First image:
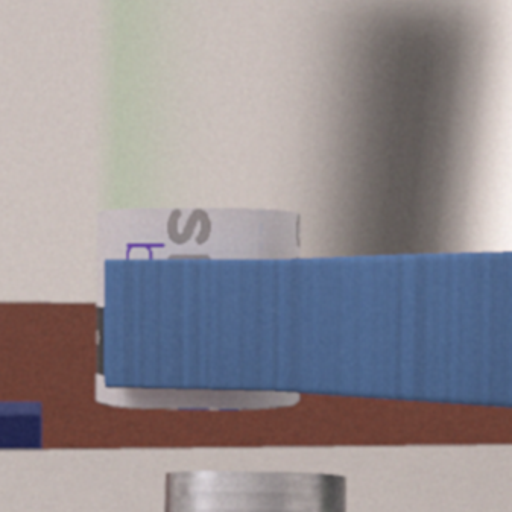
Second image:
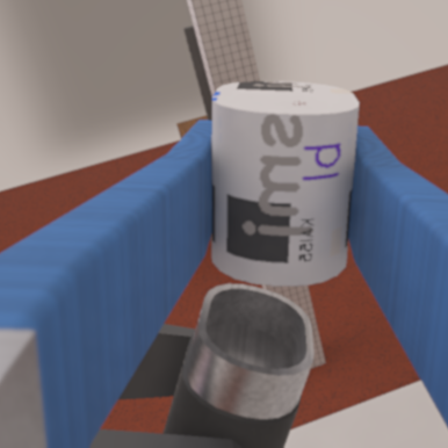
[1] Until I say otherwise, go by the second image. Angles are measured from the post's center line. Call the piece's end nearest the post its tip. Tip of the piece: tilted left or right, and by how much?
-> Right by 14°
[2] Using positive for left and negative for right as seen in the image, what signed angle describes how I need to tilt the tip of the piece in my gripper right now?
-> 14°
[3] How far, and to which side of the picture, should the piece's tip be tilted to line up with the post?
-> 14° to the left
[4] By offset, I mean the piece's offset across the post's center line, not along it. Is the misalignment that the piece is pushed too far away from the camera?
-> Yes
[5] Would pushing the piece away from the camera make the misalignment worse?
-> Yes
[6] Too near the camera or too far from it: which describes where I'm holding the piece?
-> Too far from it.
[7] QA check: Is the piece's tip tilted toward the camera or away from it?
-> The tip is tilted 2° away from the camera.
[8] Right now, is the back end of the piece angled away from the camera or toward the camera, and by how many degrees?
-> Toward the camera, 2 degrees
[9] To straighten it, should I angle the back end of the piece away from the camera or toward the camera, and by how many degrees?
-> Away from the camera, 2 degrees
